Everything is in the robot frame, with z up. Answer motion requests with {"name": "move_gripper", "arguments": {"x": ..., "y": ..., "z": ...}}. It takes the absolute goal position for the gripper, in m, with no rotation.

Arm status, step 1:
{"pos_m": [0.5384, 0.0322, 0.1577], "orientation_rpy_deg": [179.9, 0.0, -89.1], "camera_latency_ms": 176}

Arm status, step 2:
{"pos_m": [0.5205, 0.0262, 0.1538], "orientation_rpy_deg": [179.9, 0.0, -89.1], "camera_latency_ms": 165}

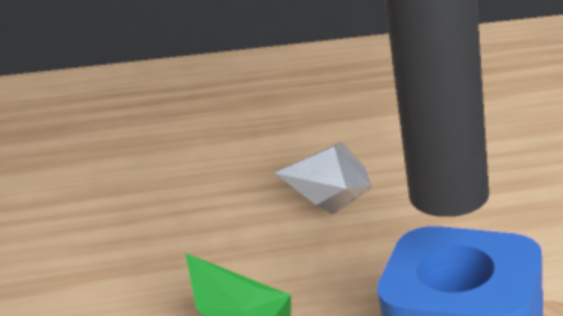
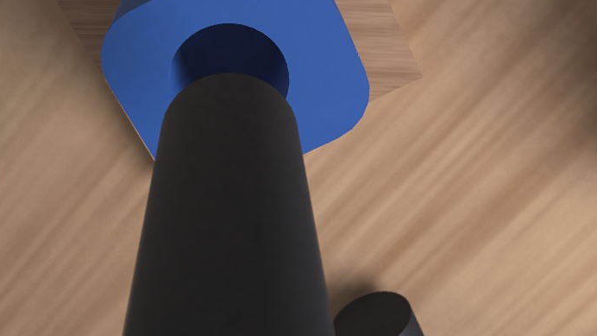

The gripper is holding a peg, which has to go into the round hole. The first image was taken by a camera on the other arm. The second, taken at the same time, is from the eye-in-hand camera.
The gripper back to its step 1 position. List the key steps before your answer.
Now at [0.5205, 0.0262, 0.1538]
Move by [0.0179, 0.0060, 0.0039]
x: 0.5205 + 0.0179 = 0.5384
y: 0.0262 + 0.0060 = 0.0322
z: 0.1538 + 0.0039 = 0.1577
=> {"name": "move_gripper", "arguments": {"x": 0.5384, "y": 0.0322, "z": 0.1577}}
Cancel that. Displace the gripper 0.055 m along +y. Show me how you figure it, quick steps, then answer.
Now at [0.5205, 0.0262, 0.1538]
Move by [0.0000, 0.0550, 0.0000]
x: 0.5205 + 0.0000 = 0.5205
y: 0.0262 + 0.0550 = 0.0812
z: 0.1538 + 0.0000 = 0.1538
=> {"name": "move_gripper", "arguments": {"x": 0.5205, "y": 0.0812, "z": 0.1538}}
